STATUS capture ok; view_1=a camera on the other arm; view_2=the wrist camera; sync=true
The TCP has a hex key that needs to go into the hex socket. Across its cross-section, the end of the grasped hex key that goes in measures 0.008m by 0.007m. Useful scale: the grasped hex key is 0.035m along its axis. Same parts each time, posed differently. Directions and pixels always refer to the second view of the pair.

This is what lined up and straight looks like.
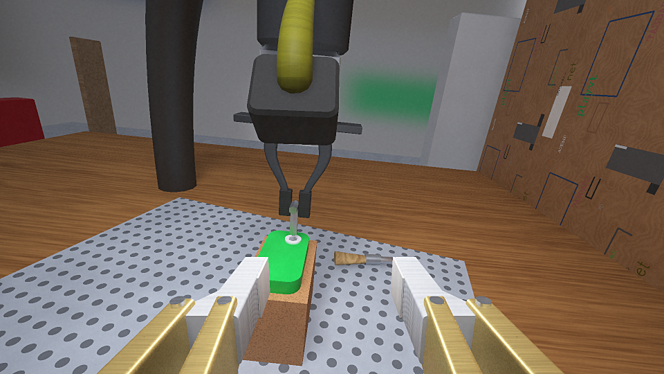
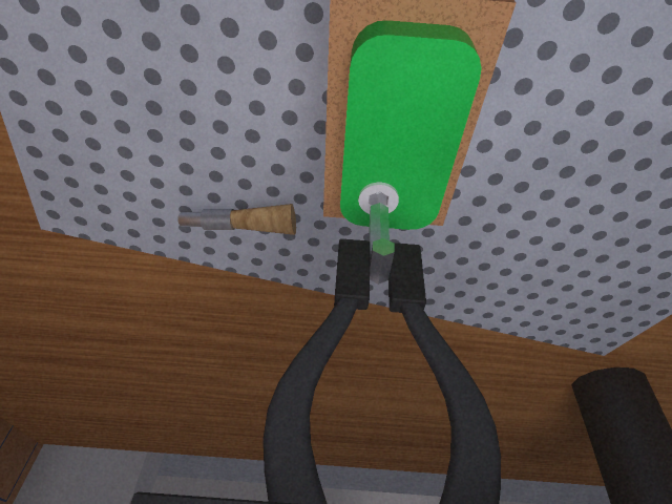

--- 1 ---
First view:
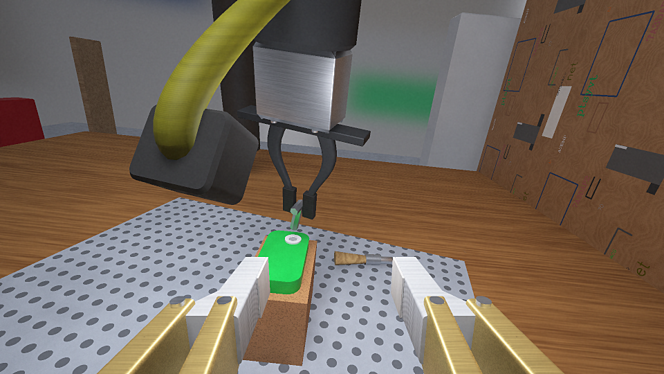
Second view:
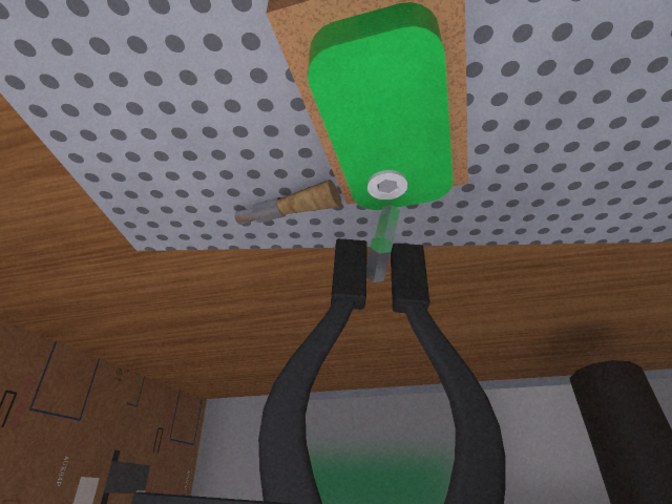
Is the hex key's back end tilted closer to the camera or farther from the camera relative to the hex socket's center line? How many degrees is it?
Closer, 15°

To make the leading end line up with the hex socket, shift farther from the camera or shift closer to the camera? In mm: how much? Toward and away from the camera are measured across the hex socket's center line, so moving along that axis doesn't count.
Closer, 3 mm

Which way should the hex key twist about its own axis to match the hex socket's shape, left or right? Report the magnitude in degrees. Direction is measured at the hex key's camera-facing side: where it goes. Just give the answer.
Left, 18°

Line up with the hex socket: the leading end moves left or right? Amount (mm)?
Left, 1 mm
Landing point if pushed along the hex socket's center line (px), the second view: (389, 191)
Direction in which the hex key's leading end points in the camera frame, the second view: [0.24, -0.69, 0.69]
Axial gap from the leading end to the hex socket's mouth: 10 mm

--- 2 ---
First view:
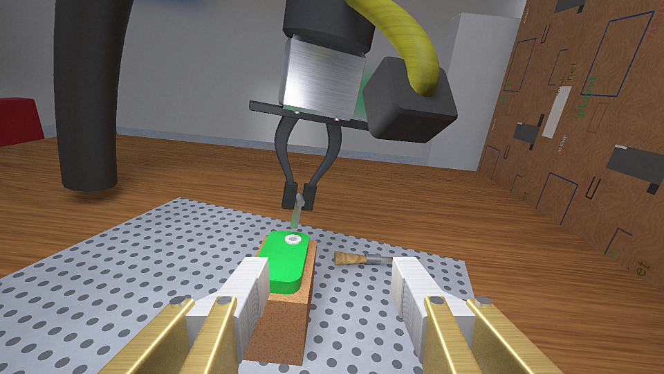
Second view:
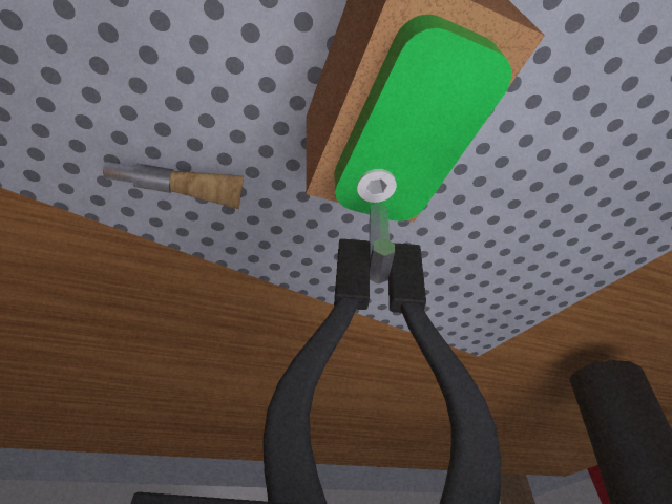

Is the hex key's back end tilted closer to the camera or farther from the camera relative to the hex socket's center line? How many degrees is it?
Closer, 2°

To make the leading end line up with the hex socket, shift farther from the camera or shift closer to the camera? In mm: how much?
Closer, 1 mm

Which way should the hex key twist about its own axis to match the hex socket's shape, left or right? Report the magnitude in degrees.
Right, 17°

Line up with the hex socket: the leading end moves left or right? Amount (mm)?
Right, 1 mm
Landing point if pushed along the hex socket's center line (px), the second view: (375, 190)
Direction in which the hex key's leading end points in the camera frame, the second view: [0.05, -0.73, 0.68]
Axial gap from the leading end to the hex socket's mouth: 12 mm

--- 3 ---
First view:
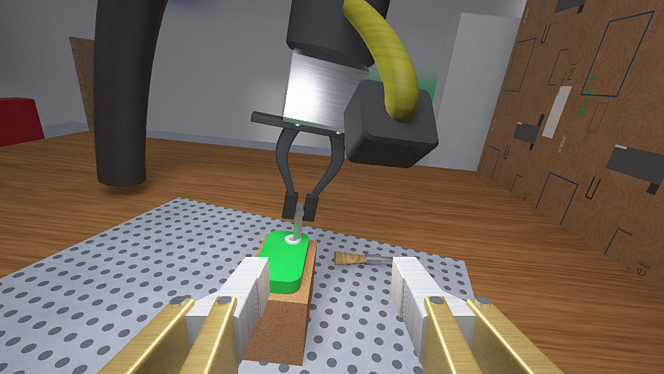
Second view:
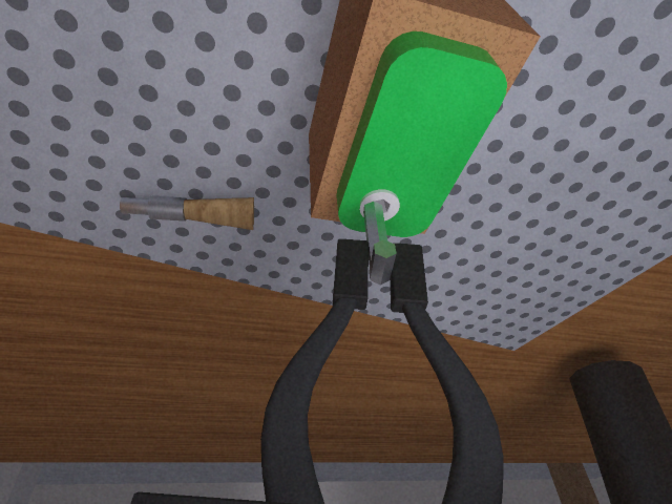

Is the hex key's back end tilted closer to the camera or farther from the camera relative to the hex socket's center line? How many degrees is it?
Farther, 1°

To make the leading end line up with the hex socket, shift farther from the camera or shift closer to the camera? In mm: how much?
Farther, 3 mm

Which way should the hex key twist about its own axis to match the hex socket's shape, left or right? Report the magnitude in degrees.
Right, 12°

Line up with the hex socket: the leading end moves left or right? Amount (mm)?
Right, 3 mm
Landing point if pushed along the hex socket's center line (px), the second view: (371, 203)
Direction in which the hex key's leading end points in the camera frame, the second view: [-0.04, -0.76, 0.64]
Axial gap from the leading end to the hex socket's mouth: 3 mm

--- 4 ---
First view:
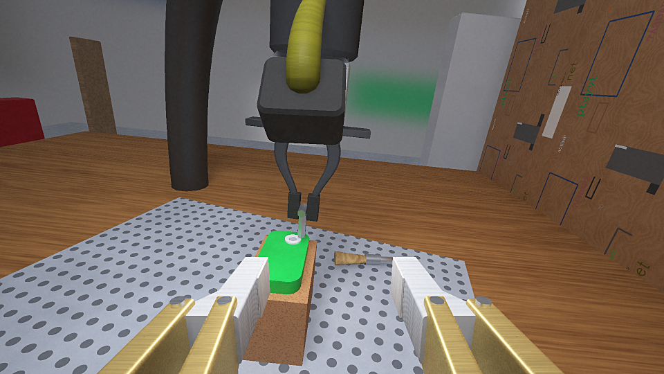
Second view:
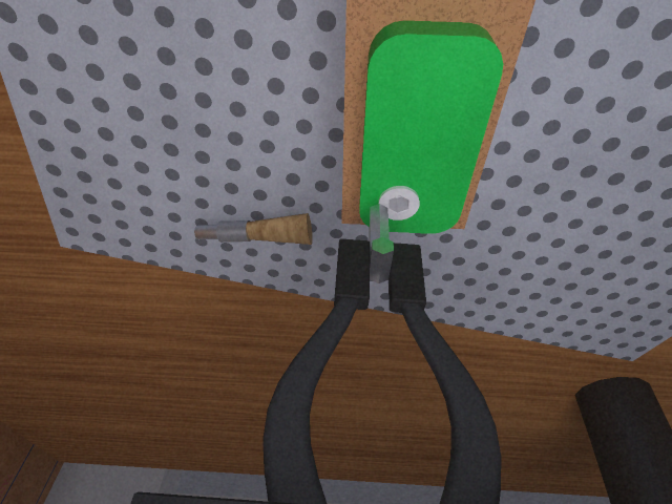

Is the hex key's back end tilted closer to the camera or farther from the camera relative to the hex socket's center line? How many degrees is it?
0°

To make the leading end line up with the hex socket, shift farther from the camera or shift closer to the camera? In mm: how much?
Closer, 1 mm

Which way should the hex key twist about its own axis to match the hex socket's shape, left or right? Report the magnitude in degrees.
Left, 1°

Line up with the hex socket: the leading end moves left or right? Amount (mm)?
Right, 8 mm
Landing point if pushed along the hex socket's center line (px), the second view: (378, 207)
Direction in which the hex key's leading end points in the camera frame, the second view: [0.05, -0.71, 0.70]
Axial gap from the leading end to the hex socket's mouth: 2 mm

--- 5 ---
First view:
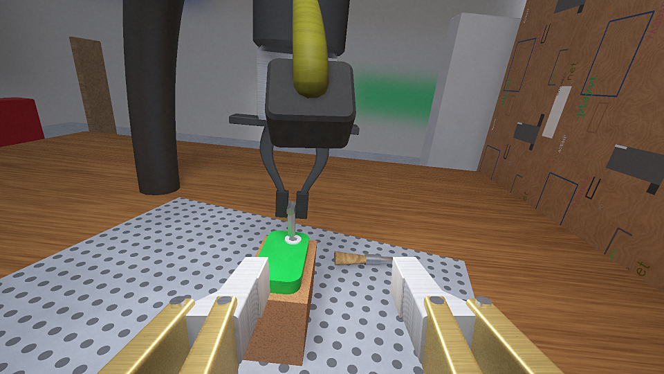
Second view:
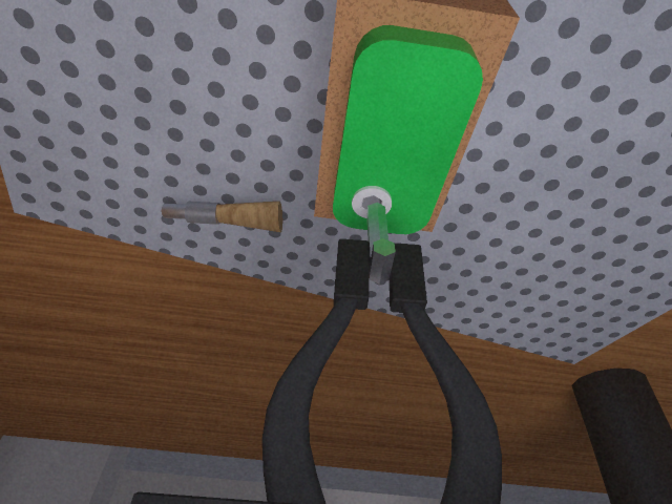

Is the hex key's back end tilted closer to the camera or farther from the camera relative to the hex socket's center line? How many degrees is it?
Farther, 1°

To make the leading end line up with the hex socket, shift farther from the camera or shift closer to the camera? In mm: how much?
Farther, 1 mm

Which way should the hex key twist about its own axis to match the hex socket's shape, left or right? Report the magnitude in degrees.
Right, 4°

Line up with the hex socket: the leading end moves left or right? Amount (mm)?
Left, 2 mm
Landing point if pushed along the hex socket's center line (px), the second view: (375, 202)
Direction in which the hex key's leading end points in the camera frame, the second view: [0.01, -0.74, 0.67]
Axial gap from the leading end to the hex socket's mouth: 4 mm
